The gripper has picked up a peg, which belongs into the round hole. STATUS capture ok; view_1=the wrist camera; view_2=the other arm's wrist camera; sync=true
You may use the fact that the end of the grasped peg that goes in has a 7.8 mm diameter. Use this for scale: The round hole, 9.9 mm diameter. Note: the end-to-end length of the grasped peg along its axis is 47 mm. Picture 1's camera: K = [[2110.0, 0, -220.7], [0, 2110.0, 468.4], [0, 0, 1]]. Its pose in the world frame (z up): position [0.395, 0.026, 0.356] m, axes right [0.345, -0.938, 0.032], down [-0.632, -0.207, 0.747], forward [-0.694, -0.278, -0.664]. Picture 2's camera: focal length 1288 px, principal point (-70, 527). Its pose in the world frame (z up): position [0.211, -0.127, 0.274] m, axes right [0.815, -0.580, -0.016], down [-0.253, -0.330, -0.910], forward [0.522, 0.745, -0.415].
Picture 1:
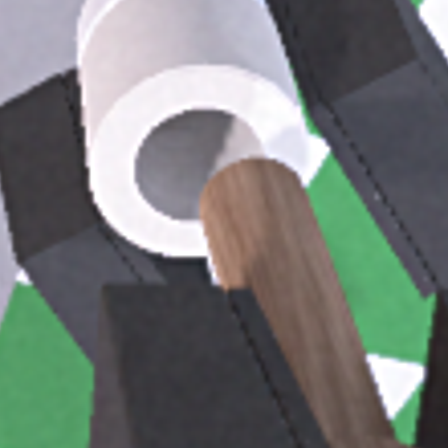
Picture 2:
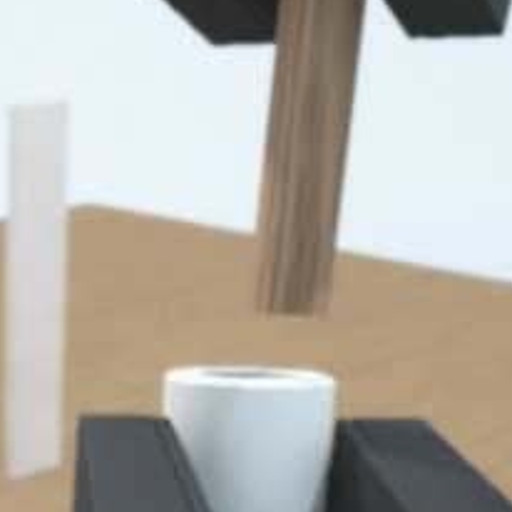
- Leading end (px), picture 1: (252, 204)
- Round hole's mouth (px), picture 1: (199, 166)
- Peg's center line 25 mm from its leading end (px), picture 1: (314, 395)
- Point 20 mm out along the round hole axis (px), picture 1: (225, 308)
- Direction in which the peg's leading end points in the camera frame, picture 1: [0.02, -0.59, 0.81]
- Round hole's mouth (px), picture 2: (248, 375)
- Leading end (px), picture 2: (286, 313)
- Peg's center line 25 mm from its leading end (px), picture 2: (317, 47)
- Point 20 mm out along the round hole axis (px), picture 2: (261, 170)
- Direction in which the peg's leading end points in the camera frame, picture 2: [-0.06, 0.97, 0.22]
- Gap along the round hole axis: 6.3 mm
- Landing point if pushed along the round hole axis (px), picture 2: (282, 376)
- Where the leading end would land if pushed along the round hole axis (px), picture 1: (243, 163)
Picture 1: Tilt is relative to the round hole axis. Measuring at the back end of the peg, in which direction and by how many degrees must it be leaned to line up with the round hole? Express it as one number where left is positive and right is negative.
+3°
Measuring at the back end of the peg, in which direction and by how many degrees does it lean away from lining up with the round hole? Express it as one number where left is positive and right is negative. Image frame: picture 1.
-3°
